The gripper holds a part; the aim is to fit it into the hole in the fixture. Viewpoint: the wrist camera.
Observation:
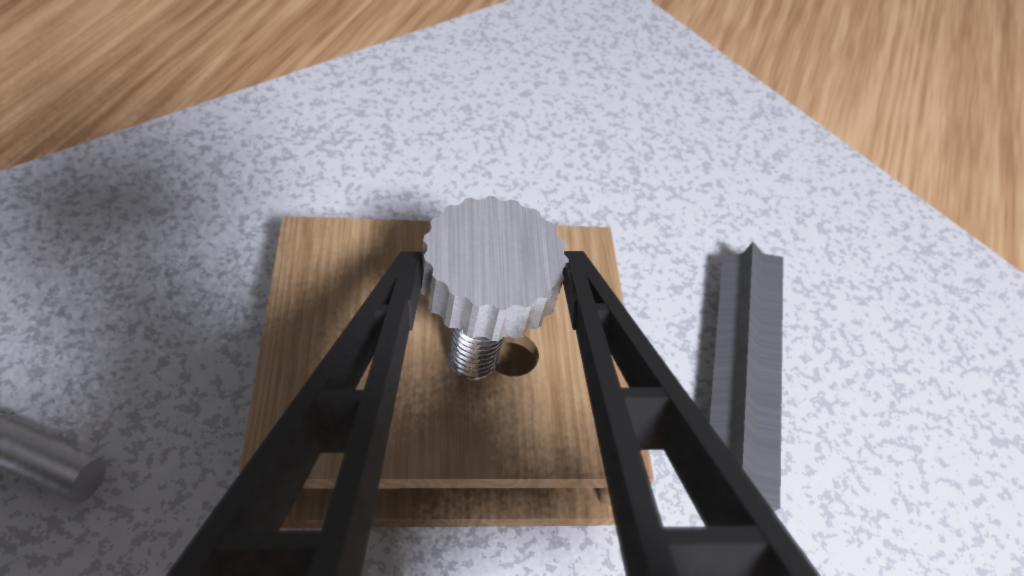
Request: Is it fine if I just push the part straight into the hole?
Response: No. Tilt the part's top 3° left, pivoting on its leading end. Shift the part 9.2 mm right and 3.7 mm away from the camera. Then guide it straight in.

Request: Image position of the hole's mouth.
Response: (512, 353)

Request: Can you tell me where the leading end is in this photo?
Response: (472, 359)

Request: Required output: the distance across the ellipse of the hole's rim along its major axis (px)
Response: 53 px

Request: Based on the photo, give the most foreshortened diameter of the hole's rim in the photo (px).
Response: 44 px

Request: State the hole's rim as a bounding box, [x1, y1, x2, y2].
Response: [485, 332, 538, 376]

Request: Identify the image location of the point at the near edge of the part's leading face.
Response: (468, 380)

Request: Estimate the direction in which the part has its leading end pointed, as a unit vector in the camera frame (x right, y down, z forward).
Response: [-0.16, 0.60, 0.78]

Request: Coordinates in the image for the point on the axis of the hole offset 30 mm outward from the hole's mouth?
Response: (527, 273)

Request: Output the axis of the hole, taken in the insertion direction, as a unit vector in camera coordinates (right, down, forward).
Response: [-0.10, 0.62, 0.77]

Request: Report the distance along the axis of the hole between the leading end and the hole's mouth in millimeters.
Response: 0.5 mm

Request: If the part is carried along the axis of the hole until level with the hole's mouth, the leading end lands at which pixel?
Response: (471, 361)
